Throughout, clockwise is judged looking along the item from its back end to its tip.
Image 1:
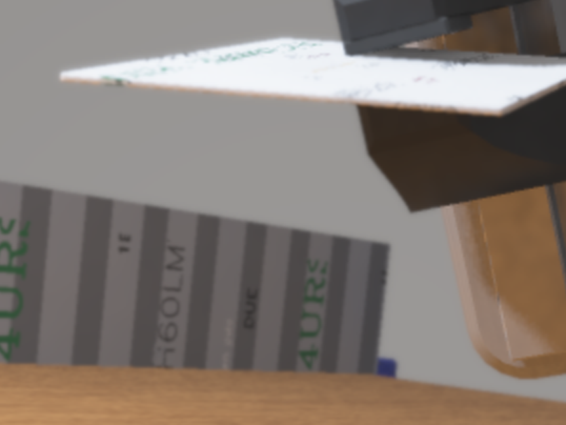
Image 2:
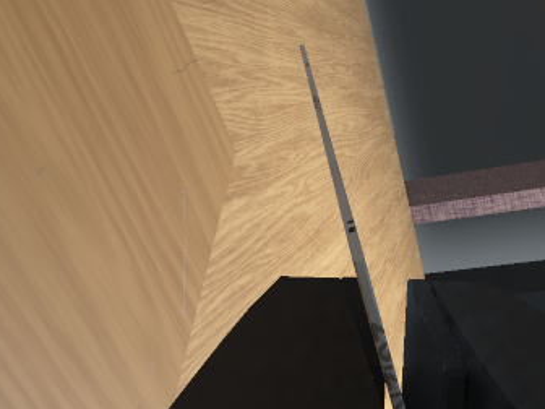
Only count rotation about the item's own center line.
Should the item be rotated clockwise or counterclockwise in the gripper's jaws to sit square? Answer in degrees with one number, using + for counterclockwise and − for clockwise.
-16

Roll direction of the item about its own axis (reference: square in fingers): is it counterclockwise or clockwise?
counterclockwise
